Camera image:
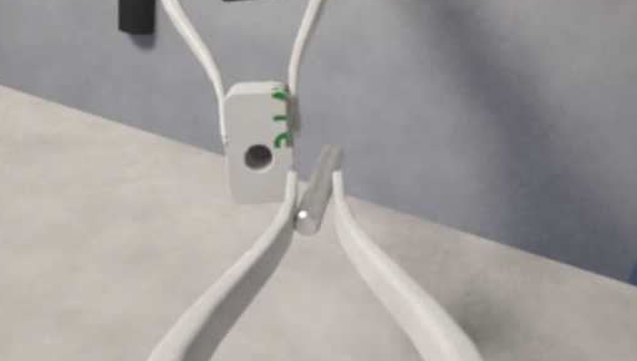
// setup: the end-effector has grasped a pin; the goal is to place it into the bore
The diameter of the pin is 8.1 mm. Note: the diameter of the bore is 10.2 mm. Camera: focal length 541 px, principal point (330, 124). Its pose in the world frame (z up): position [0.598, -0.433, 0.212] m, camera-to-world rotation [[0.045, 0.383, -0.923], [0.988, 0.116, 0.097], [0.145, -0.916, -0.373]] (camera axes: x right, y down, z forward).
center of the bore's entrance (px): (258, 158)
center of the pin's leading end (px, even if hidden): (333, 152)
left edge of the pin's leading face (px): (325, 151)
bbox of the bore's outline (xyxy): [244, 144, 272, 171]
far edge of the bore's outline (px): (259, 171)
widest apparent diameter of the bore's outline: 28 px
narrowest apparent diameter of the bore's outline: 26 px
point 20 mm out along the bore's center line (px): (255, 175)
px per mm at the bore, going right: 2.7
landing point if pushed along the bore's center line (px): (333, 150)
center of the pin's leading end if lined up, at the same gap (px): (258, 159)

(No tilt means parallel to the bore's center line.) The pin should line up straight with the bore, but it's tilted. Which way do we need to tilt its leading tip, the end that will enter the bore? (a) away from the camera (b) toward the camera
a

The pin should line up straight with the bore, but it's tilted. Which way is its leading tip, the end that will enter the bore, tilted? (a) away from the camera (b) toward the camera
b

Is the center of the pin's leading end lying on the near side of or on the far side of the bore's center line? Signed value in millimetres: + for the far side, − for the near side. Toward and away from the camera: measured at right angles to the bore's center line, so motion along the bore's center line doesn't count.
-2.2

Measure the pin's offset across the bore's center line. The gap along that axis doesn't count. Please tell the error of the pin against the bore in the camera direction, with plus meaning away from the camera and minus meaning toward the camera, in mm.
-2.2 mm

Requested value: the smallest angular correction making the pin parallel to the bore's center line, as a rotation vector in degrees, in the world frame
[-2, -12, 12]

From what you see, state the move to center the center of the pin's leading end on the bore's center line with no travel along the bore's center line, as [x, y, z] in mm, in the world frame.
[0.9, -26.9, -5.9]

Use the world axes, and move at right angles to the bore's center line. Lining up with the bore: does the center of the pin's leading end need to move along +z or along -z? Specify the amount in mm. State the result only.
-z, 5.9 mm

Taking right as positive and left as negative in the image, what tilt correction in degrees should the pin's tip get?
-14°

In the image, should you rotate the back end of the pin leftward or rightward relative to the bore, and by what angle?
Rightward, 14°

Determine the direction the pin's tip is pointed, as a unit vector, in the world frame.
[-0.98, 0.21, 0.05]

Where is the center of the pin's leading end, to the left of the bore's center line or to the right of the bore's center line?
right

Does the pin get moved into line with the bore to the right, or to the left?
left
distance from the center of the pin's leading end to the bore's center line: 27.6 mm
